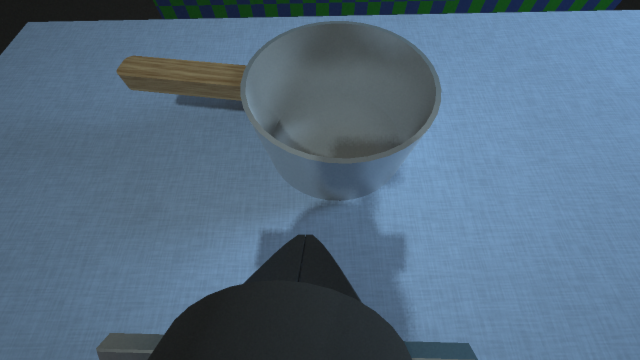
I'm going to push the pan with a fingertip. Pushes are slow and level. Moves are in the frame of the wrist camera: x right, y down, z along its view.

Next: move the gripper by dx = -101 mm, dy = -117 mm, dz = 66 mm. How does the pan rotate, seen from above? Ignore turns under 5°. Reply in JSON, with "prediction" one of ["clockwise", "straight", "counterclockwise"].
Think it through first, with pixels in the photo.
The push goes from [305, 239] to [181, 72].
In the photo, it goes mostly up.
The center of mass is at [330, 120]. Projected to the push's height, it's at [331, 94].
The push's line passes left of the center of mass.
Pushing up, left of the center of mass, turns it clockwise.
Answer: {"prediction": "clockwise"}

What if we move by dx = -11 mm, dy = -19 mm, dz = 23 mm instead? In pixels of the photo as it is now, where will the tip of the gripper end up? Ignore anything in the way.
[290, 201]

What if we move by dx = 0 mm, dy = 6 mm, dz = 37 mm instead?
[308, 236]

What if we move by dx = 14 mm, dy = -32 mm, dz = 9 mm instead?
[331, 181]
